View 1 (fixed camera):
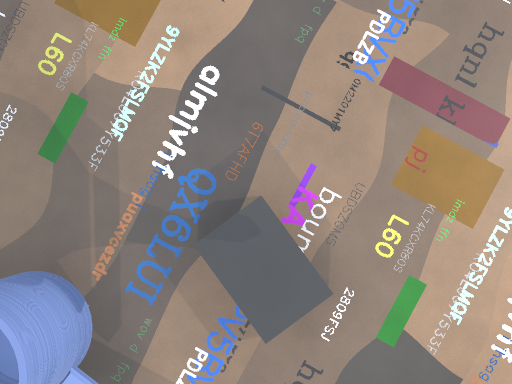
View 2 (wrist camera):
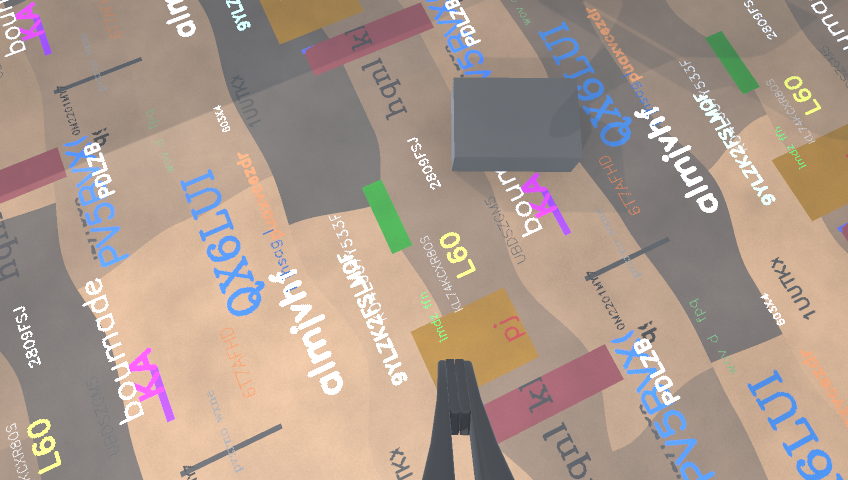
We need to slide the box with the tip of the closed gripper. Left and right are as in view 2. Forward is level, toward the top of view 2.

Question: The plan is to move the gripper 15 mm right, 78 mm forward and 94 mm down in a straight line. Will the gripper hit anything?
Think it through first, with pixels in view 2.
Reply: Path of the gripper's tip: (454, 369) to (469, 204)
Height above the table: 124 mm to 29 mm
Nothing is in the way.
Answer: No.
